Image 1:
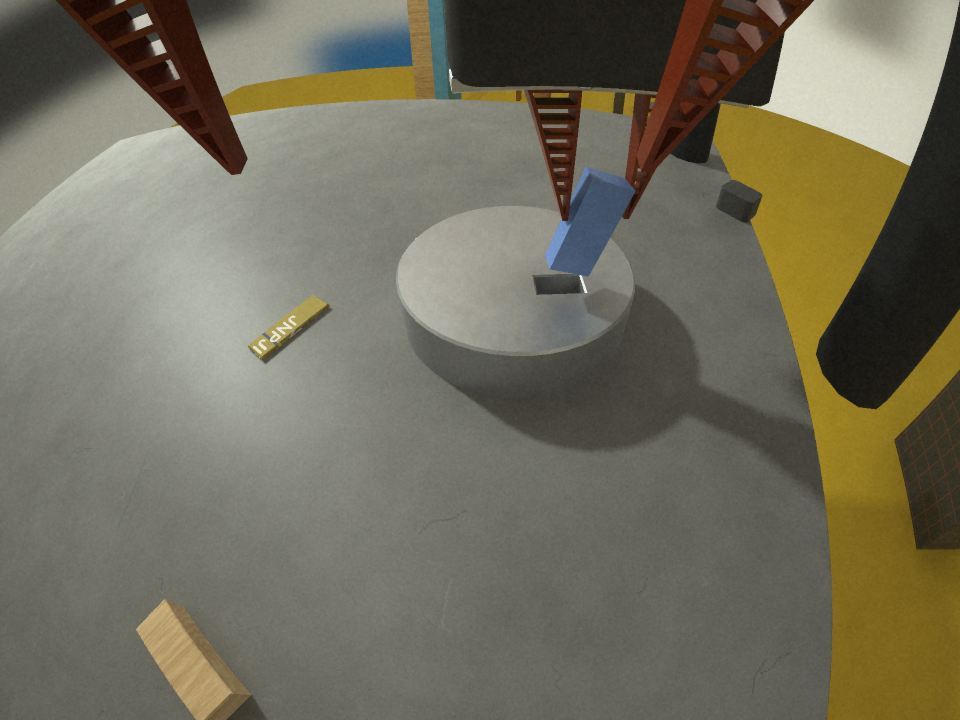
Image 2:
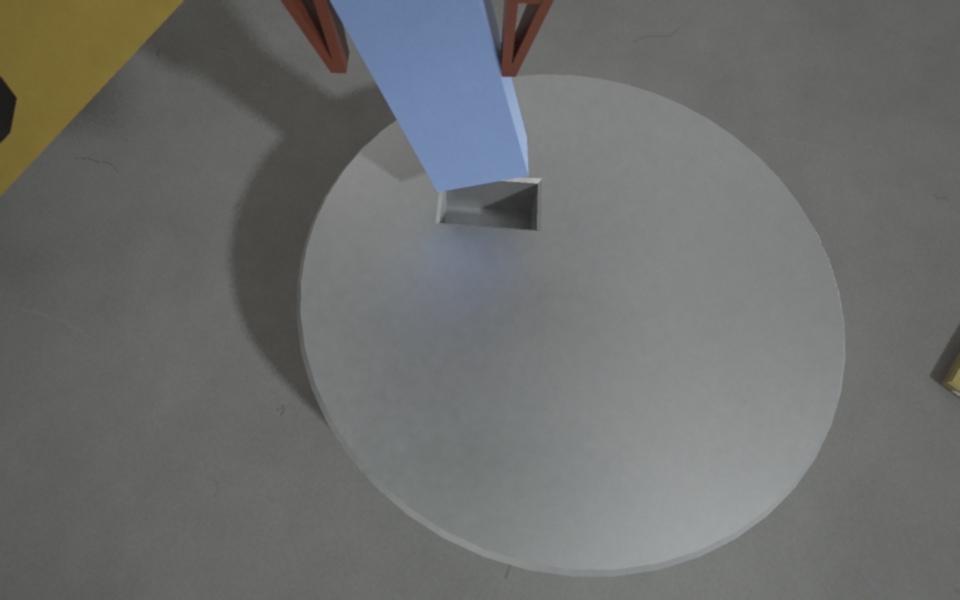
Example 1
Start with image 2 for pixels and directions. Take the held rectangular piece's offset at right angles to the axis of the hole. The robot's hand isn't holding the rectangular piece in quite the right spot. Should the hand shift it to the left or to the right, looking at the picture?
It should shift it to the right.
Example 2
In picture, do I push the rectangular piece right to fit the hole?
Yes
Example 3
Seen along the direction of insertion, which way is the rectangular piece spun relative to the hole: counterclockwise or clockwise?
It's spun counterclockwise.
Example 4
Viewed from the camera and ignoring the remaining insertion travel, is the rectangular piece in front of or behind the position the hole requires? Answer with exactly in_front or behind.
behind
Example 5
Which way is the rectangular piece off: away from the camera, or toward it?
away
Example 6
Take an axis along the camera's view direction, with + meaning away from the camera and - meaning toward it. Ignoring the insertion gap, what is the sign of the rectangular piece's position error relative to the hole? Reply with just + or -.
+
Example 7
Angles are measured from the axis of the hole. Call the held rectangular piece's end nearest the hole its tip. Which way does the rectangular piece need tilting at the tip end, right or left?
Left
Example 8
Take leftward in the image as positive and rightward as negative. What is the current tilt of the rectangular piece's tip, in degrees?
-17°
